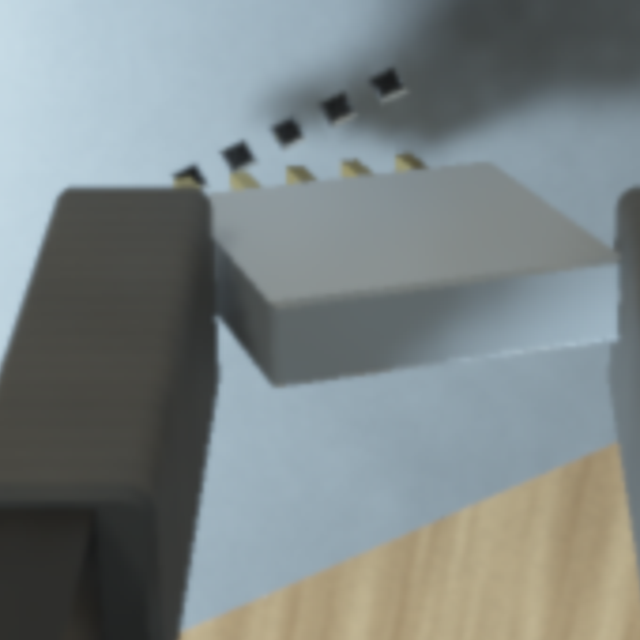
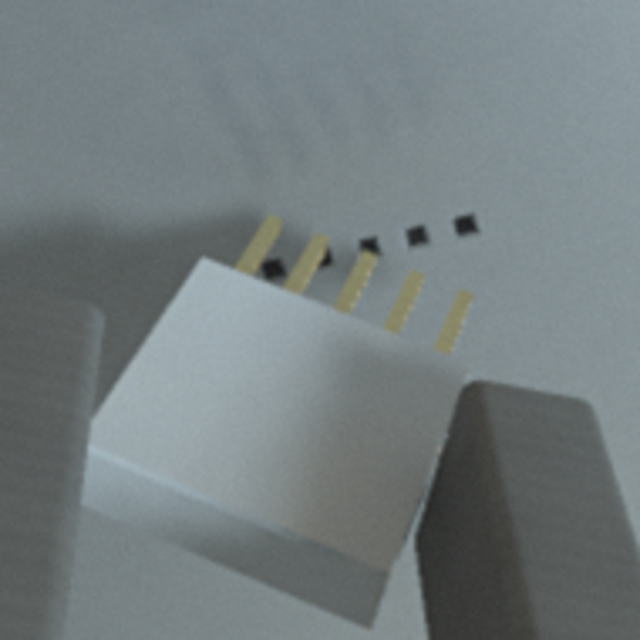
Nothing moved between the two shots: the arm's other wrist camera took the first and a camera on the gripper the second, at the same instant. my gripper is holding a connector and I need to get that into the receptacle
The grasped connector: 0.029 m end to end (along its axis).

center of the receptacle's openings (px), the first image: (288, 133)
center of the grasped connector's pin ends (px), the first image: (294, 174)
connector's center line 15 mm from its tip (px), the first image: (368, 243)
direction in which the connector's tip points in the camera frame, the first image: [-0.32, -0.31, 0.90]
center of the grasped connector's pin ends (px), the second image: (368, 259)
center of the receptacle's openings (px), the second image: (368, 248)
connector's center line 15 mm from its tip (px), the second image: (300, 388)
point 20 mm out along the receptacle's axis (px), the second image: (390, 413)
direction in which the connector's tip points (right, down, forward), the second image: [0.34, -0.39, 0.85]
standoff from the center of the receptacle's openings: 3.6 mm
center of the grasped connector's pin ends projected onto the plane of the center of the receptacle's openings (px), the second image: (365, 233)
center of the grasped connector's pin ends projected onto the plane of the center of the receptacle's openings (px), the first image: (296, 150)

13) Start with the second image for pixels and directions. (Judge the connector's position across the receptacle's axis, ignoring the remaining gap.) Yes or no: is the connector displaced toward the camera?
Yes

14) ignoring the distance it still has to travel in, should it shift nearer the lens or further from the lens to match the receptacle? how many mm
further from the lens, 1.3 mm

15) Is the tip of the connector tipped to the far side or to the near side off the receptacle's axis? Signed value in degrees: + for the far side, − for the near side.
-1

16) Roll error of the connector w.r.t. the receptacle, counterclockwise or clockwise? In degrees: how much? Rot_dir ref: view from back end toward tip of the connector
27 deg clockwise

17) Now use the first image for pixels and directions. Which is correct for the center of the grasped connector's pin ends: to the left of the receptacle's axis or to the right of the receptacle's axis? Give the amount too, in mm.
0.7 mm right

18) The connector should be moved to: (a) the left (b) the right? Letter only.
a
